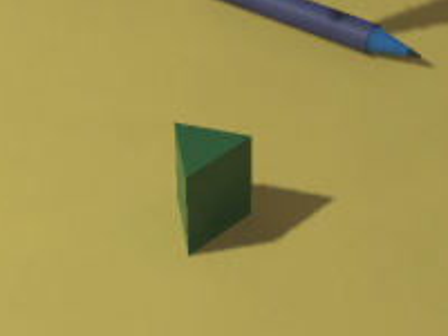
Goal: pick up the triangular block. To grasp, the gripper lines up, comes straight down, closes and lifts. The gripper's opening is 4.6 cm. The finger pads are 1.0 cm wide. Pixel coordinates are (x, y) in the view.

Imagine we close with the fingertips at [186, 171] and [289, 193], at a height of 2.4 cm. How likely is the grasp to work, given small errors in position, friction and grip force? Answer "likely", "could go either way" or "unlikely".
unlikely
